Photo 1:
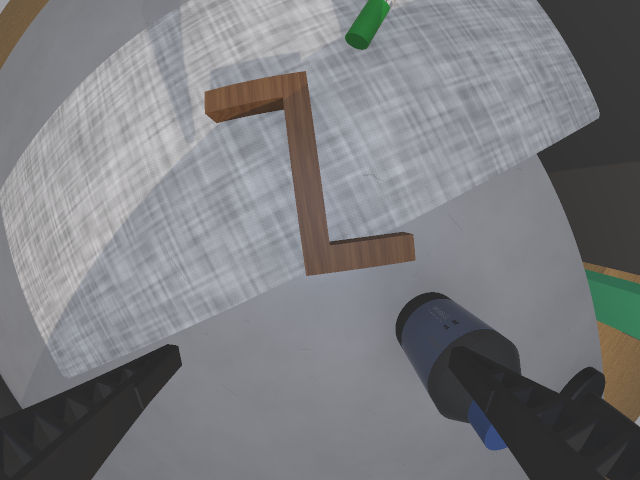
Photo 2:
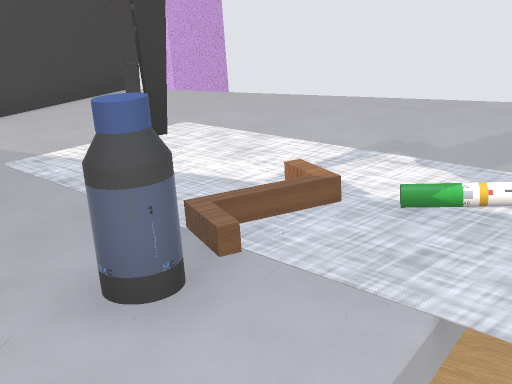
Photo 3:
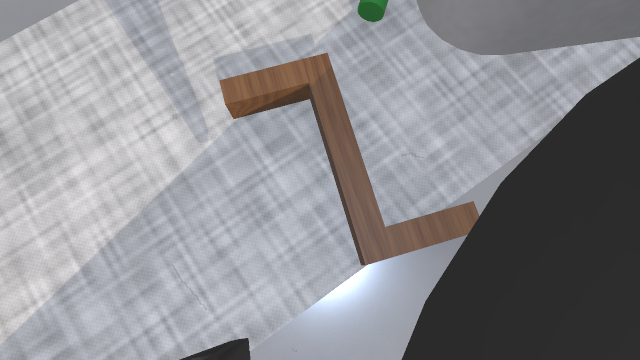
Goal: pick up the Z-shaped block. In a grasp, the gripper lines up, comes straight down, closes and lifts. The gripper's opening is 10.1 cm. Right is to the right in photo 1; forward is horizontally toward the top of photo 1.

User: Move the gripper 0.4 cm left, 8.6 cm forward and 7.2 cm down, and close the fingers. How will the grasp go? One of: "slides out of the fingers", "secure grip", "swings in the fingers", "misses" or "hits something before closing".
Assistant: secure grip

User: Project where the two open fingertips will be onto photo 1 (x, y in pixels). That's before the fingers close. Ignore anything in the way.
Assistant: [224, 157] and [396, 155]

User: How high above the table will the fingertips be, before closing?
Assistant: 0.5 cm

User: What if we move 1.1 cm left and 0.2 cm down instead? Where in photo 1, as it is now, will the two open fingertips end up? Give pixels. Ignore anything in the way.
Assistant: [159, 349] and [421, 358]

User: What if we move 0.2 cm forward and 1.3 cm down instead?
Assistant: [193, 337] and [437, 338]

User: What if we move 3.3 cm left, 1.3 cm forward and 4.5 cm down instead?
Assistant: [163, 288] and [351, 294]

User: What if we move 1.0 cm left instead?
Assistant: [160, 352] and [426, 360]

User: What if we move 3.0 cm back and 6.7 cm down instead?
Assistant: [236, 346] and [397, 347]

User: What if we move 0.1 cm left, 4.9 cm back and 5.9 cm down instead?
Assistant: [234, 377] and [396, 378]

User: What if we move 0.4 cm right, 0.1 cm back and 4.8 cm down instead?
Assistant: [228, 315] and [418, 314]
